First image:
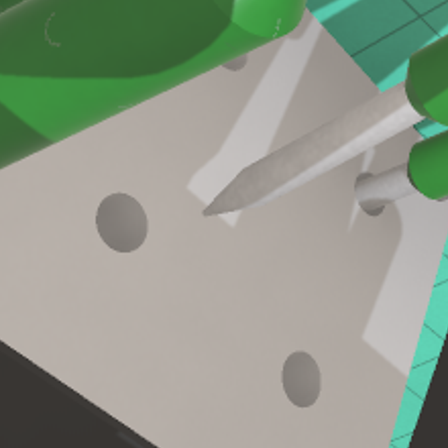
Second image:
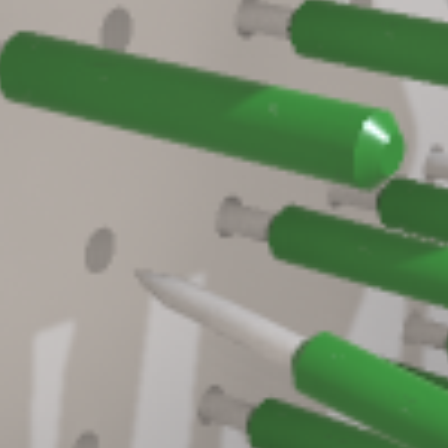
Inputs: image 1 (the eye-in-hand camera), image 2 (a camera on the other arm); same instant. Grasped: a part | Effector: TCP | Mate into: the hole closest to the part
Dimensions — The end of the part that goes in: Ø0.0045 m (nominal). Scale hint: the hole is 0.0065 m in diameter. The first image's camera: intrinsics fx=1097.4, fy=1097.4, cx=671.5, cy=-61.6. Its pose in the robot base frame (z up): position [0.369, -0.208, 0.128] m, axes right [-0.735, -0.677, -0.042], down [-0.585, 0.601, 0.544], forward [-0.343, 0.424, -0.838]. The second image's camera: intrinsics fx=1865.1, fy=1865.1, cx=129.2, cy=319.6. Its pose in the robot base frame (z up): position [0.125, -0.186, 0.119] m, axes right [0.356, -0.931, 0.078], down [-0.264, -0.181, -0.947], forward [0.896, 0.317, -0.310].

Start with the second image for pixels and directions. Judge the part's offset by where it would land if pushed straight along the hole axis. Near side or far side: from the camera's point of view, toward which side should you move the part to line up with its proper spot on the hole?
Far side
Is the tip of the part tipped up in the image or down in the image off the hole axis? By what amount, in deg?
Up, 8.1°
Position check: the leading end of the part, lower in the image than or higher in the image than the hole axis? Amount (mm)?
Lower, 1.4 mm
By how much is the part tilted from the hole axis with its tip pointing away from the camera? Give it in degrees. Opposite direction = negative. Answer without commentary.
-3.5
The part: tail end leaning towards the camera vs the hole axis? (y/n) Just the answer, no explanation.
No
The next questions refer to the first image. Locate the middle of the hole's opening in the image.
x=122, y=222
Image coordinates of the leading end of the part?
x=204, y=213
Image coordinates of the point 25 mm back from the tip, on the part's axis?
x=397, y=108
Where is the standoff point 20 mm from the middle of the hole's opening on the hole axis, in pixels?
x=264, y=161
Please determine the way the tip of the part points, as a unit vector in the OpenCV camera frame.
[-0.86, 0.47, 0.17]
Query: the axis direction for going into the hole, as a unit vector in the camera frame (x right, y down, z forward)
[-0.87, 0.39, 0.30]
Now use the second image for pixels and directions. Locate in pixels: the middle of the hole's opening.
x=100, y=250
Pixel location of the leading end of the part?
x=134, y=272
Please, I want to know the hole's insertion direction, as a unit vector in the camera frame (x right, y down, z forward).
[-0.77, -0.25, 0.58]
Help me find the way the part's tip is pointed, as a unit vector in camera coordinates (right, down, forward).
[-0.76, -0.40, 0.52]
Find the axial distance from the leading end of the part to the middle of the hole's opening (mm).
8.7 mm
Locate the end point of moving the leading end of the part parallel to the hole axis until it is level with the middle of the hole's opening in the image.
x=84, y=256
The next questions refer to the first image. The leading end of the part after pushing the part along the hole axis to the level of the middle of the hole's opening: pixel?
x=144, y=238
